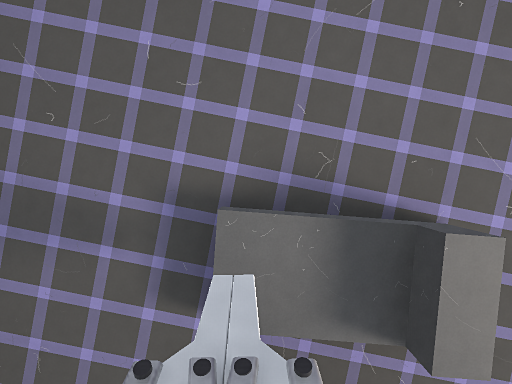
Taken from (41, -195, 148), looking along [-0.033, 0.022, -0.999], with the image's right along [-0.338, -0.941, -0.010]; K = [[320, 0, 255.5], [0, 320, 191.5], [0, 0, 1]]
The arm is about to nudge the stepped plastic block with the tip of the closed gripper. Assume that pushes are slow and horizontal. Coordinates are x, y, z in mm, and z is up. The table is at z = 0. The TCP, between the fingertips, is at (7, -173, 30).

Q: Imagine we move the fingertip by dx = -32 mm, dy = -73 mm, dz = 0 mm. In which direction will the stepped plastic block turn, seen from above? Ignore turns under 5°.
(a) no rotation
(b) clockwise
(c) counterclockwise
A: a

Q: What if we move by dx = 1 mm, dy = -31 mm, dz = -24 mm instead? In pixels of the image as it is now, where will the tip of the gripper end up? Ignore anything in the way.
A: (301, 242)

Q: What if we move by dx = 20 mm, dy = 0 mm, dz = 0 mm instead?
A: (216, 235)
